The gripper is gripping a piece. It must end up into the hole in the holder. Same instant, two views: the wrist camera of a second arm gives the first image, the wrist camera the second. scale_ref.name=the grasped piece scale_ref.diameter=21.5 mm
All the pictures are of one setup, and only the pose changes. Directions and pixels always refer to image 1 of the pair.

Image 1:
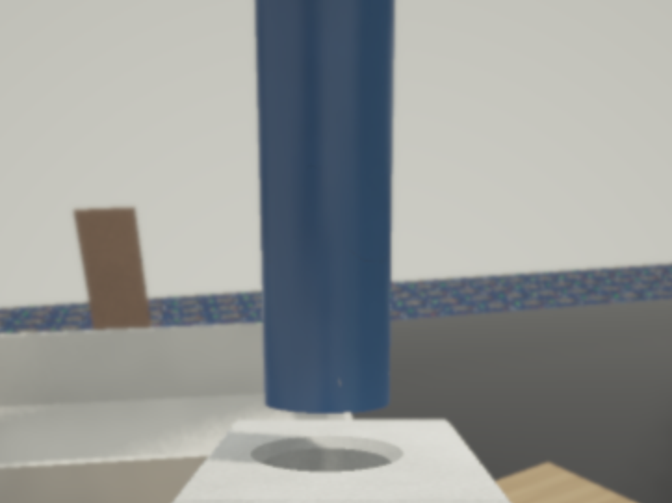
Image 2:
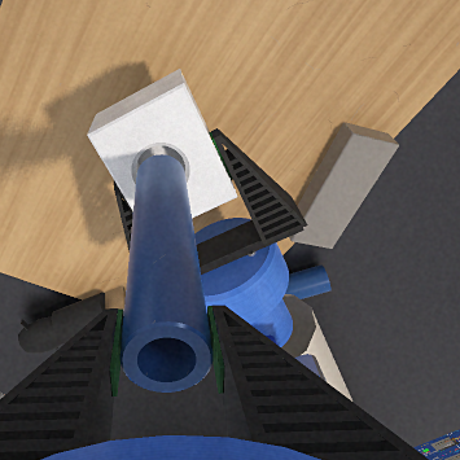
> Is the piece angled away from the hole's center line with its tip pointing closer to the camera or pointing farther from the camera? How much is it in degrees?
0 degrees
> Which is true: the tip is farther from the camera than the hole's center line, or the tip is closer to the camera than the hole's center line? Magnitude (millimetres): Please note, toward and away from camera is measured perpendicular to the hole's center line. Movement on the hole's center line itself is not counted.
0.0 mm

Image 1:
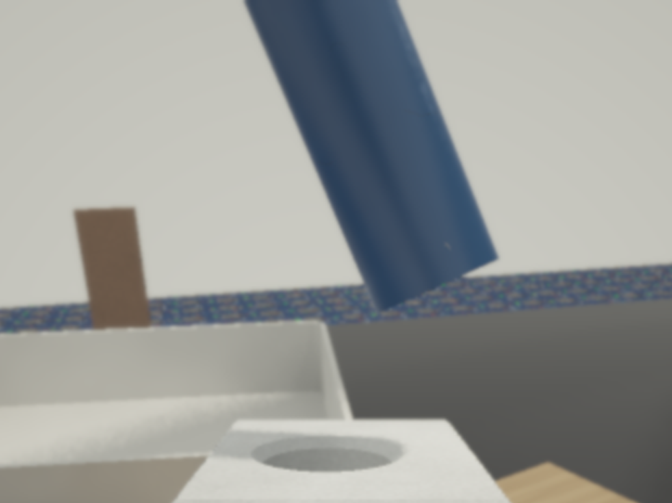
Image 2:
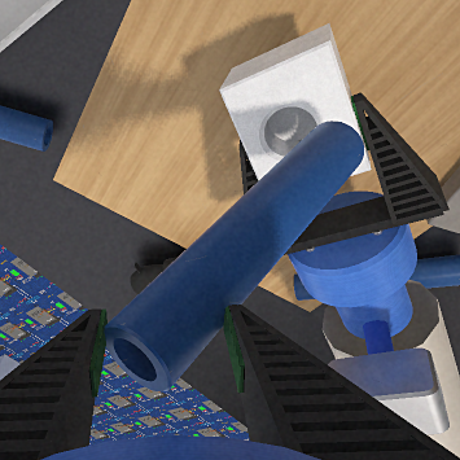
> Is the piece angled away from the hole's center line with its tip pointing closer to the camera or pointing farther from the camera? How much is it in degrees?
2 degrees closer
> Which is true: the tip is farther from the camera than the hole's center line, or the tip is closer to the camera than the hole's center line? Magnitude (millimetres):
0.8 mm closer

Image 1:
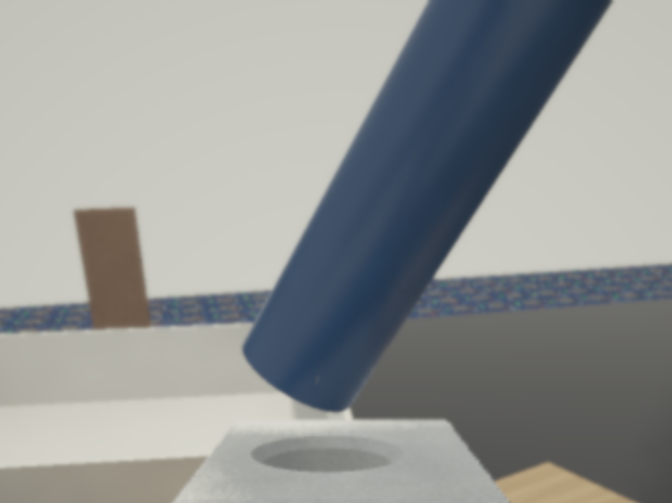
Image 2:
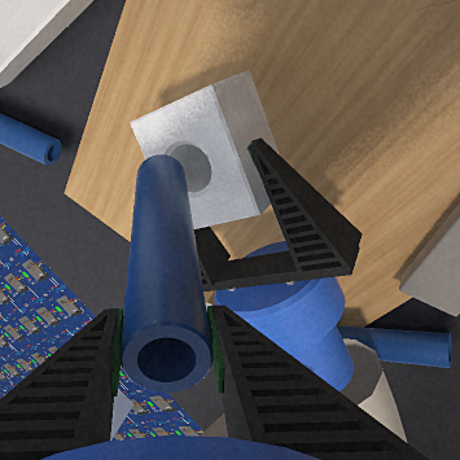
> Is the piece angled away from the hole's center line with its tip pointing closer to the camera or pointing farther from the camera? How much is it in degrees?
17 degrees farther
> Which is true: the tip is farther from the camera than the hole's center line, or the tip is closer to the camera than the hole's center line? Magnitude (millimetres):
2.3 mm farther

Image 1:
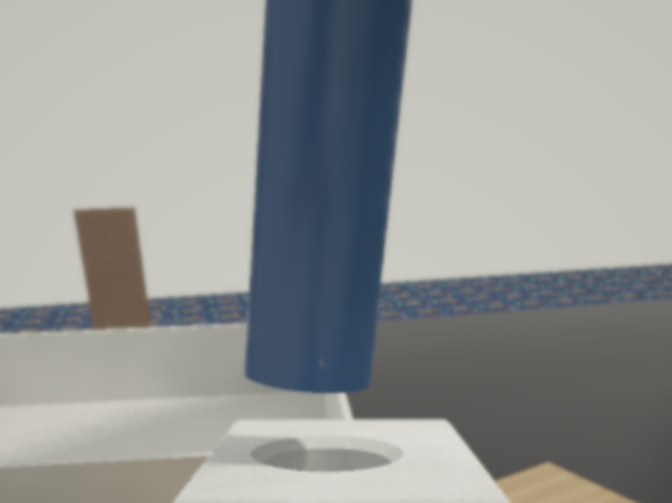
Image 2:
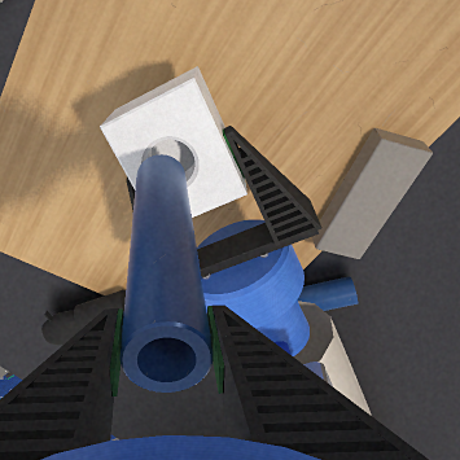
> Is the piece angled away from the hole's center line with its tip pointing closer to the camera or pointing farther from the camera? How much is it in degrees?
5 degrees farther
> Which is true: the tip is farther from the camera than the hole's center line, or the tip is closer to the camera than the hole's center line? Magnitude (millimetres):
0.2 mm closer
